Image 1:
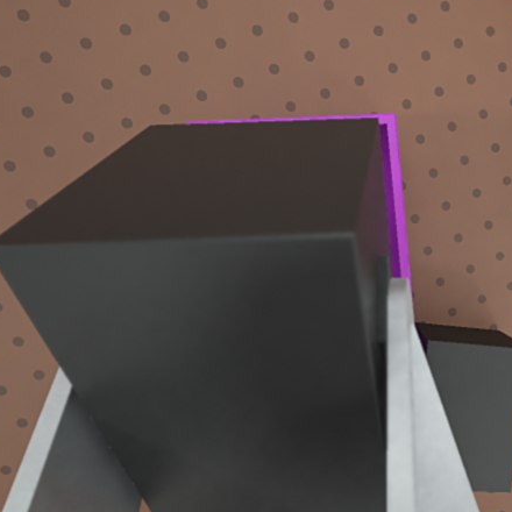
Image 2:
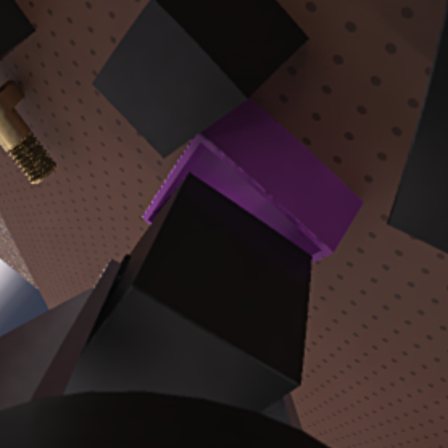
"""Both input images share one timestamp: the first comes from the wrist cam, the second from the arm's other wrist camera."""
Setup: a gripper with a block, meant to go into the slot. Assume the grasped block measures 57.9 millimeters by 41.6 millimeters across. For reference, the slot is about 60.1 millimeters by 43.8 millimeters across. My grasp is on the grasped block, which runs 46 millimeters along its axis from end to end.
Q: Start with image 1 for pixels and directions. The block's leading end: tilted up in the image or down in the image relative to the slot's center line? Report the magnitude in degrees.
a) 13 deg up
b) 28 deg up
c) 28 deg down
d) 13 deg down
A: b
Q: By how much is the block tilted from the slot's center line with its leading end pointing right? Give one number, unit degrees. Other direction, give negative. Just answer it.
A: +8
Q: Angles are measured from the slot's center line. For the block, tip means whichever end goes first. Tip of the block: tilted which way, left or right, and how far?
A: 8° to the right
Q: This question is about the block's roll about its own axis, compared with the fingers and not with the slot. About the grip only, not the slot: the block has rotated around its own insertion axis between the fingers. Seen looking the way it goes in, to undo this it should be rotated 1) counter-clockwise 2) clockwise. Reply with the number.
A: 1
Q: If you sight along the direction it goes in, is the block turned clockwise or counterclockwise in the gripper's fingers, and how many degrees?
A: Clockwise, 2 degrees
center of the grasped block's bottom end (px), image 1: (295, 258)
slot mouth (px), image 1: (311, 253)
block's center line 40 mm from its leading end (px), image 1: (247, 388)
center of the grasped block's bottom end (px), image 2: (198, 275)
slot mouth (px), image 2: (221, 232)
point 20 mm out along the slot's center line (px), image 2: (184, 277)
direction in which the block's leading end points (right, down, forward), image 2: [0.22, -0.63, 0.74]
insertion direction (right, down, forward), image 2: [0.57, -0.72, 0.40]
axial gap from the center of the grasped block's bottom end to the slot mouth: 16.6 mm
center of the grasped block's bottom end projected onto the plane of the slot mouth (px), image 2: (227, 237)
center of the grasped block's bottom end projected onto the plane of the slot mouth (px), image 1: (300, 255)
